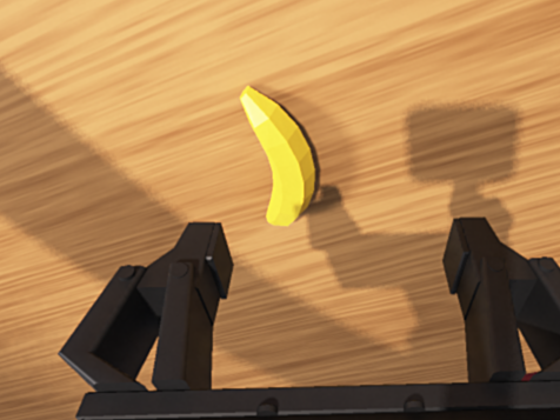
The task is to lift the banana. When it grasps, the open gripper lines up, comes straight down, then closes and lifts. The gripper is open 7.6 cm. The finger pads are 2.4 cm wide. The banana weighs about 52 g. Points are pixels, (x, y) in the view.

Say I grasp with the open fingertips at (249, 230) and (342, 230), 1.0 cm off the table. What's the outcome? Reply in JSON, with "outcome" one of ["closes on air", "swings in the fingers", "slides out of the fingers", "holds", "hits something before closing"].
{"outcome": "slides out of the fingers"}
